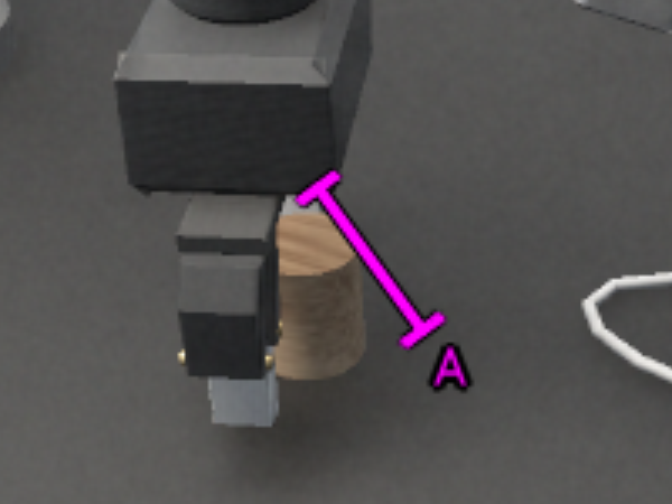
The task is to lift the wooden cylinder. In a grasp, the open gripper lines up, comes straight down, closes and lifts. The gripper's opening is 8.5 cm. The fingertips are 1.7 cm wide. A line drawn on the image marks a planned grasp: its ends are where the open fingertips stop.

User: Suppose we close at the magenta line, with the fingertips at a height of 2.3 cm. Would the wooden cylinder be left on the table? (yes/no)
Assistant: yes
